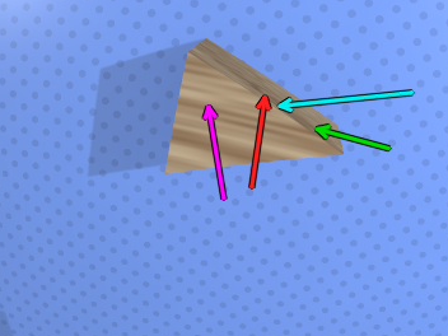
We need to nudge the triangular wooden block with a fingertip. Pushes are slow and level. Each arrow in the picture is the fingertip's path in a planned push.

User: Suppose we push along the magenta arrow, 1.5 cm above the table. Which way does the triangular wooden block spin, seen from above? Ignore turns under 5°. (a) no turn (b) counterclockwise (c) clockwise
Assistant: c

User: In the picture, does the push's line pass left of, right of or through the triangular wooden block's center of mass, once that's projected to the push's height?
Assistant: Left of it

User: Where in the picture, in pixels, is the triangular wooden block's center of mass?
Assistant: (237, 113)

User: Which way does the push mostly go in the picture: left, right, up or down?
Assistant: up

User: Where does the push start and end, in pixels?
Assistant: From (223, 198) to (208, 107)
